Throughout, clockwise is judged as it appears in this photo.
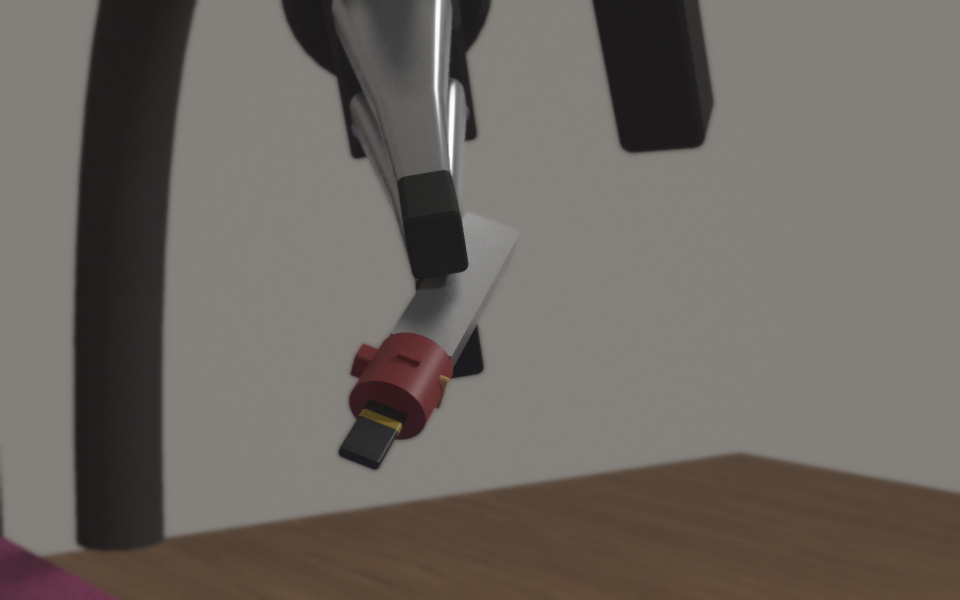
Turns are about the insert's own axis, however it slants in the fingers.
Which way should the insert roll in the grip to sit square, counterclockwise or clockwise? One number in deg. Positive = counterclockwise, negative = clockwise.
23

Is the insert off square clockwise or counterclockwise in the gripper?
clockwise
